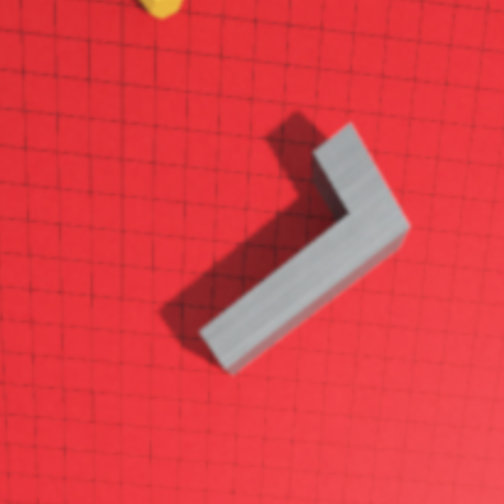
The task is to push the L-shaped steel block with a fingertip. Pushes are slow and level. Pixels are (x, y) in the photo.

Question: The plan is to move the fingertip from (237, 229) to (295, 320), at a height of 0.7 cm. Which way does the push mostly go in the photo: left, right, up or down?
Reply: down

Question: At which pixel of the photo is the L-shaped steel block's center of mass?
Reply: (312, 266)

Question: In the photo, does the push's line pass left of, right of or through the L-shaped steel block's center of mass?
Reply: Left of it

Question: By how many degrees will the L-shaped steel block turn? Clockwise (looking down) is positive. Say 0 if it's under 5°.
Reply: -33
